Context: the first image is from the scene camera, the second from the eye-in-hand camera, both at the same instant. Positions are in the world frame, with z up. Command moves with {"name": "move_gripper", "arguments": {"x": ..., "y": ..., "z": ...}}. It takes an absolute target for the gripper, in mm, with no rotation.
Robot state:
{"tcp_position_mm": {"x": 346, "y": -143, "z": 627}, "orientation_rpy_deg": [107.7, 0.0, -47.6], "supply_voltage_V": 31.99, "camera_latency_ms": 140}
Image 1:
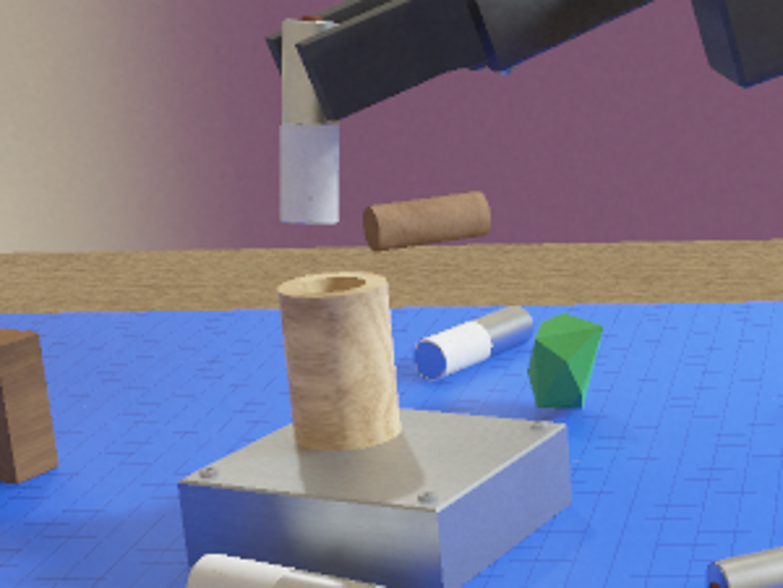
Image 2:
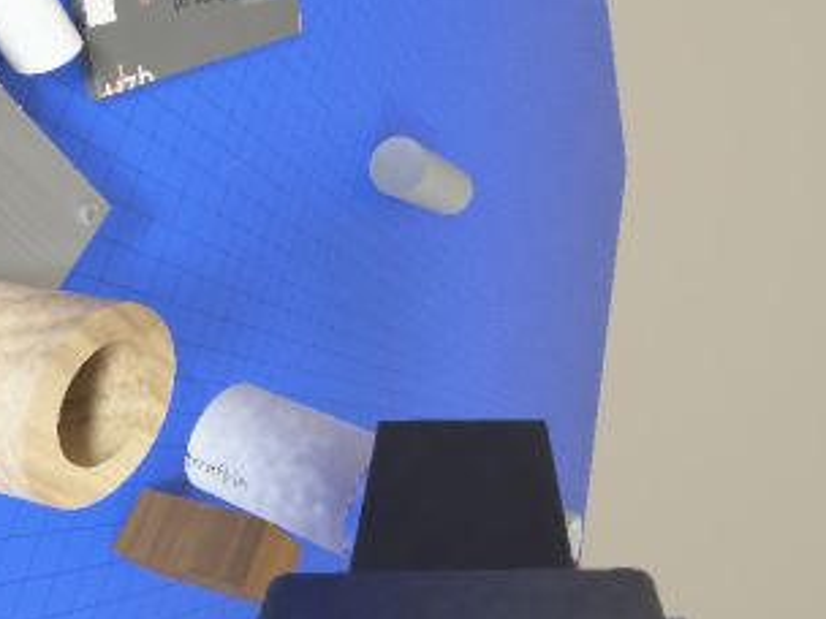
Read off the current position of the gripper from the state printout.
{"x": 346, "y": -143, "z": 627}
